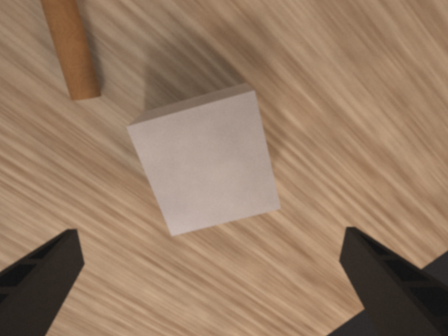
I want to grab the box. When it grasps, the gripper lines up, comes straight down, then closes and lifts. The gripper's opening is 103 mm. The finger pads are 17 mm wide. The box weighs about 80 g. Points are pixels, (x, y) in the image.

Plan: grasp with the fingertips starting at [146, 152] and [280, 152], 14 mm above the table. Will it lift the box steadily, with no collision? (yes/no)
yes
